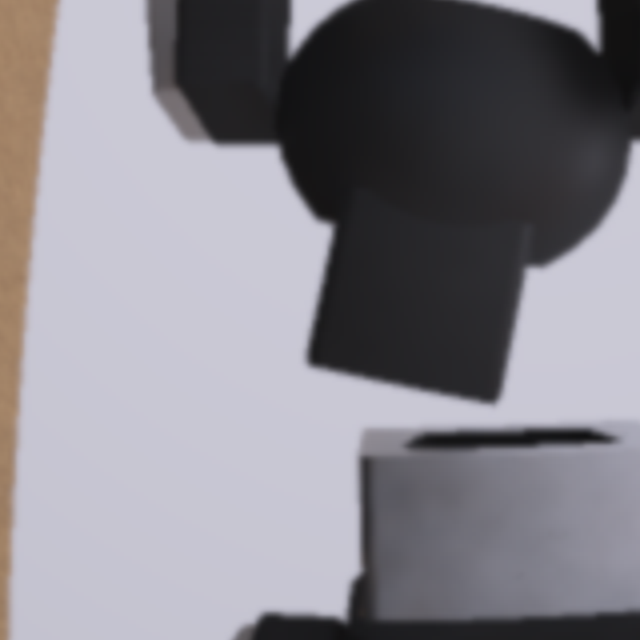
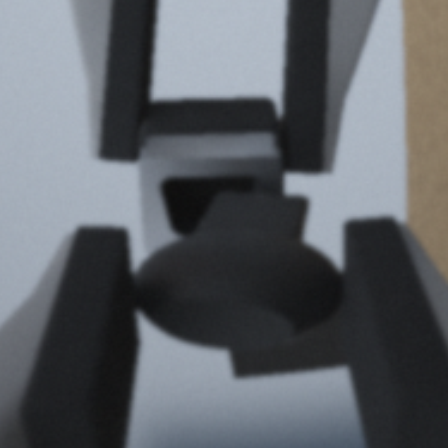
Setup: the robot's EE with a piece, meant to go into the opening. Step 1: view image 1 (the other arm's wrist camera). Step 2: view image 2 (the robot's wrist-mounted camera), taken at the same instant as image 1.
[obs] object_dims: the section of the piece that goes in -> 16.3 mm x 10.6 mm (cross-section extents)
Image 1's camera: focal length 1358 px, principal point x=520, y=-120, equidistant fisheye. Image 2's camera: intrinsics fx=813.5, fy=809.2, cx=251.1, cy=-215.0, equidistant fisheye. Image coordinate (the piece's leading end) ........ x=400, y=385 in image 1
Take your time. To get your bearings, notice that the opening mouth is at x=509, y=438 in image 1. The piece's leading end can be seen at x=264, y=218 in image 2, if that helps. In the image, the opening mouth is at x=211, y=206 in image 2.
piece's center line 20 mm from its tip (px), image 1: x=447, y=159
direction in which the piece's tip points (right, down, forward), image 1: [-0.19, 0.91, -0.36]
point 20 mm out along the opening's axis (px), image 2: x=209, y=254
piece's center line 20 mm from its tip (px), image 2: x=240, y=277
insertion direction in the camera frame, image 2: [-0.03, 0.12, 0.99]
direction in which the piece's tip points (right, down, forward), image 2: [0.19, 0.04, 0.98]
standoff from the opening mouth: 4.7 mm
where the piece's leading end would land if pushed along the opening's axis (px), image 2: x=262, y=208
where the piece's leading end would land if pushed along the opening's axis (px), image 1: x=401, y=439

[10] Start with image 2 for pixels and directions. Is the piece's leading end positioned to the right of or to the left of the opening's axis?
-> right

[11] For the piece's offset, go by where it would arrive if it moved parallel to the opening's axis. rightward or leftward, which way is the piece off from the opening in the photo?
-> rightward

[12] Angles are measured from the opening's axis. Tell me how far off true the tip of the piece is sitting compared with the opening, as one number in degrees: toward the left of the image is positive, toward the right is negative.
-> -12.8°

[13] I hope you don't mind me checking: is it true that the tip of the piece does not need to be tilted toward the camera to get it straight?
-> Yes

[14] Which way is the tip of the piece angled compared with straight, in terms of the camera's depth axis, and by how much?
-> Toward the camera, 4.1°
